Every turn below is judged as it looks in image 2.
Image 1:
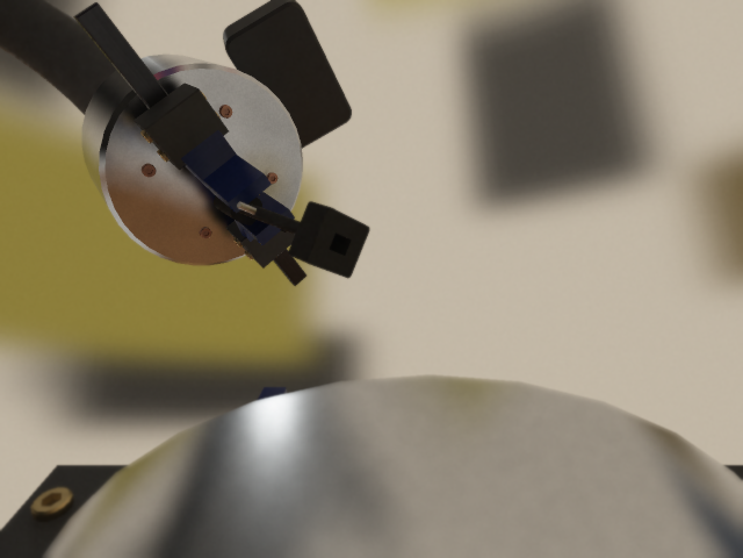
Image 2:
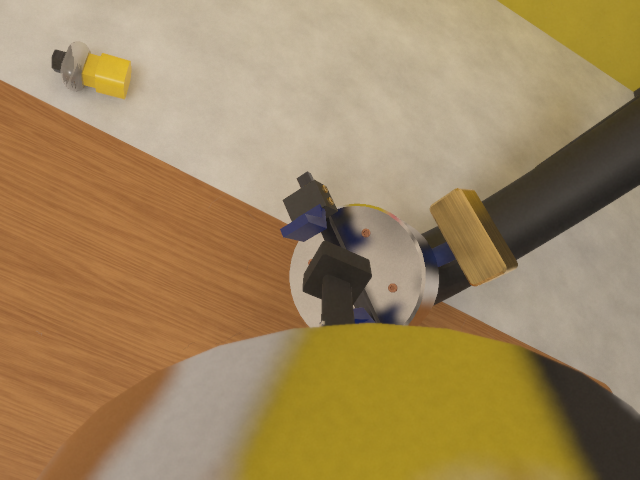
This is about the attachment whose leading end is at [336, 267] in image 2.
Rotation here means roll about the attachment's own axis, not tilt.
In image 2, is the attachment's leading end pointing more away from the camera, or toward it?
Away
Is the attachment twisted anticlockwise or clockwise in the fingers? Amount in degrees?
26 deg clockwise
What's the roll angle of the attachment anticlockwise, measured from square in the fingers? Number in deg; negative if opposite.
-26
